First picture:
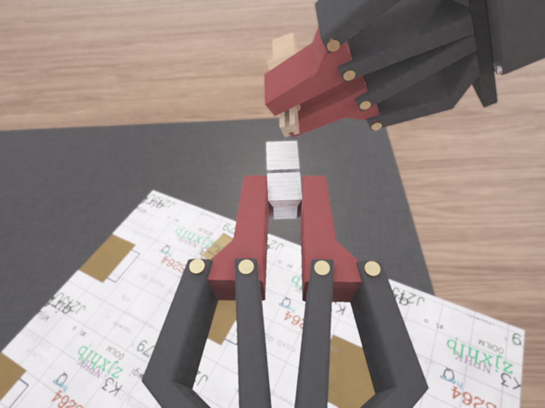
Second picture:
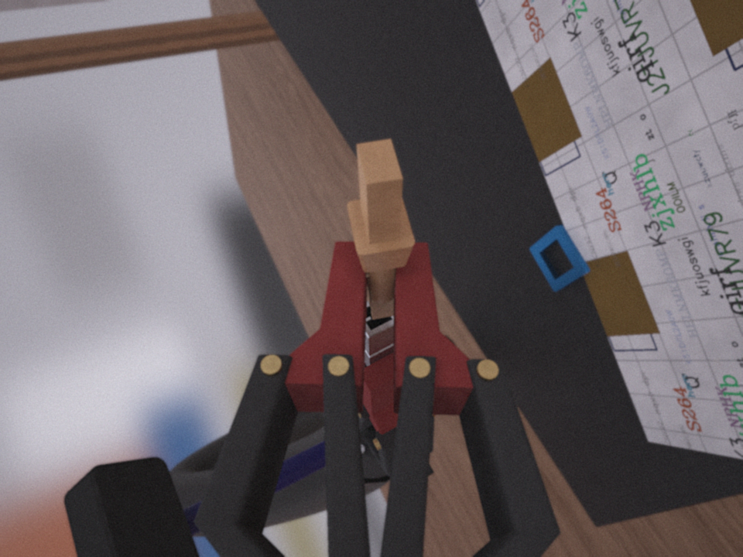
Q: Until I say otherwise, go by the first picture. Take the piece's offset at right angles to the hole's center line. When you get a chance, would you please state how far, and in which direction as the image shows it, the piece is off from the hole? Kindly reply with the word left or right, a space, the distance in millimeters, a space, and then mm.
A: right 4.2 mm
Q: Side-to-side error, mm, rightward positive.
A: 4.2 mm
